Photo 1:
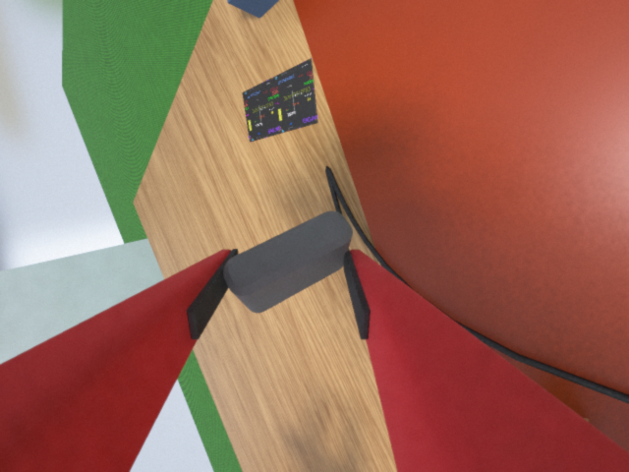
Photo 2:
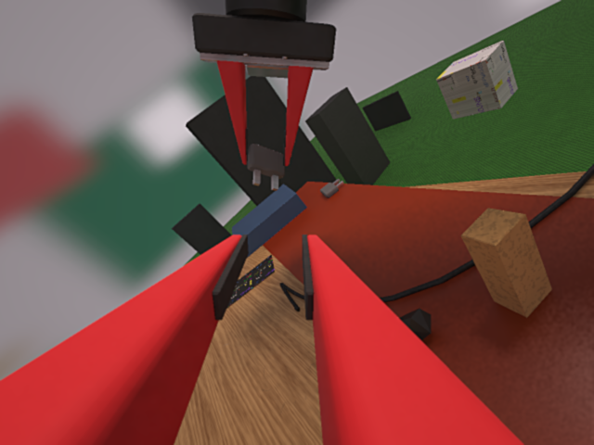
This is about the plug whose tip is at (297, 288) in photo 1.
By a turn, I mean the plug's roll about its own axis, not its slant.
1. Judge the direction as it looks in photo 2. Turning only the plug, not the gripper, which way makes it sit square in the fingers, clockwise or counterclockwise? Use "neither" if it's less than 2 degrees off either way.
Counterclockwise
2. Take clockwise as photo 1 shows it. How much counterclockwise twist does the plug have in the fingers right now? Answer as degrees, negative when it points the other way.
+29
